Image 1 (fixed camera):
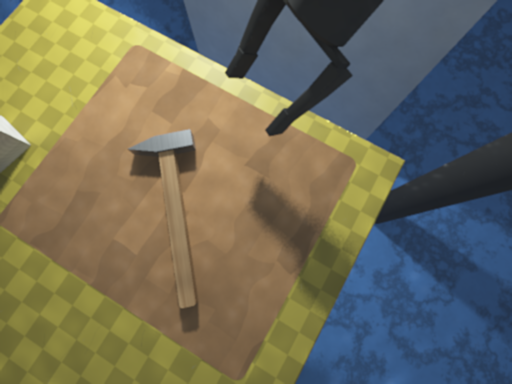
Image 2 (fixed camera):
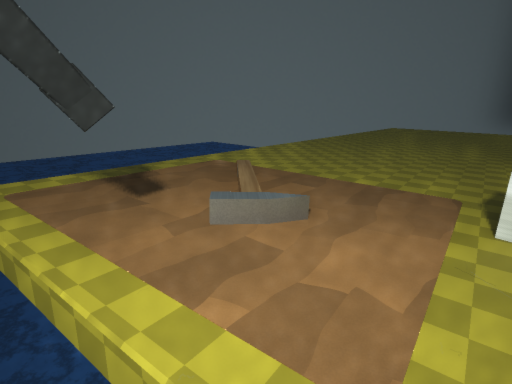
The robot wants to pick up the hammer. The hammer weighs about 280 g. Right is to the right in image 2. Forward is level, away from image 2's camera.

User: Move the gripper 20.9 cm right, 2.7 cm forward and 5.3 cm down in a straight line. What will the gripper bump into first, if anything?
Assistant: Nothing
